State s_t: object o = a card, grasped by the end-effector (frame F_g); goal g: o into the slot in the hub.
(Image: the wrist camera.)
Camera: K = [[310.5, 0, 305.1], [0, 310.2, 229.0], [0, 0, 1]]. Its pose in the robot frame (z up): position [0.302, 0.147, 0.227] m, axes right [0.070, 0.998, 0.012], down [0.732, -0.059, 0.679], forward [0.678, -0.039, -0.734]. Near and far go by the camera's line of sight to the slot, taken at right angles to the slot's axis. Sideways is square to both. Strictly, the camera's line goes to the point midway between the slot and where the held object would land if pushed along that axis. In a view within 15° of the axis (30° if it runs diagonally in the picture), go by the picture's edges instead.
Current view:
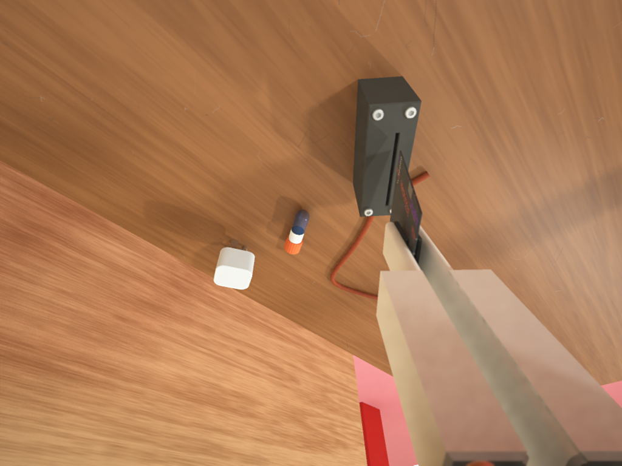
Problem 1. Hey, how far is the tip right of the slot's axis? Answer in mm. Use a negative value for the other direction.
-2.7
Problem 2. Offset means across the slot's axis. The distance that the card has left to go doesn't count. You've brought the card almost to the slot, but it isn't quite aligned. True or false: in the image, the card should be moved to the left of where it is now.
False
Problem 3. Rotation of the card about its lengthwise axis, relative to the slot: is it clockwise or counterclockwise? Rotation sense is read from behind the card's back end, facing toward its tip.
Clockwise
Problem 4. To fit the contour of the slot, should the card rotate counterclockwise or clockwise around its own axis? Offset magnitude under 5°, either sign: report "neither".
neither
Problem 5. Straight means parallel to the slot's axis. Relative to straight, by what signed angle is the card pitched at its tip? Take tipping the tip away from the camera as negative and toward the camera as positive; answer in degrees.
-17°
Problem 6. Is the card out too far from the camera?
Yes
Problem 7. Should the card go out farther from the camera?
No
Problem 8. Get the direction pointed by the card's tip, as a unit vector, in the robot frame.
[0.24, 0.17, -0.96]
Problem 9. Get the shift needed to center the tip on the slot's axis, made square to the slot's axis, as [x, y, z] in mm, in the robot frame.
[-7.0, -0.1, 0.0]
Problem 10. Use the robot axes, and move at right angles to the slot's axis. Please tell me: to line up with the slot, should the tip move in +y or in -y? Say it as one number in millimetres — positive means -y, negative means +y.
0.1
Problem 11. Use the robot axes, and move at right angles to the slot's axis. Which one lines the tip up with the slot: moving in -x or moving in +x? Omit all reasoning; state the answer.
-x
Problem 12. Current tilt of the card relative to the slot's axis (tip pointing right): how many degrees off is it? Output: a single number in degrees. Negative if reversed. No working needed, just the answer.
4
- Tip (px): (394, 192)
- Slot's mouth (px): (391, 173)
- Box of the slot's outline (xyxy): [385, 133, 399, 205]
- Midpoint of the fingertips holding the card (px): (399, 238)
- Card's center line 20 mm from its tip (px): (396, 205)
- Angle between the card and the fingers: 10°
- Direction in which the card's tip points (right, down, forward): [0.17, -0.48, 0.86]
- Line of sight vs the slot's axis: 36°
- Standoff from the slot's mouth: 11.5 mm
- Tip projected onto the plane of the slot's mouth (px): (390, 182)
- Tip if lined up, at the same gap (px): (395, 183)
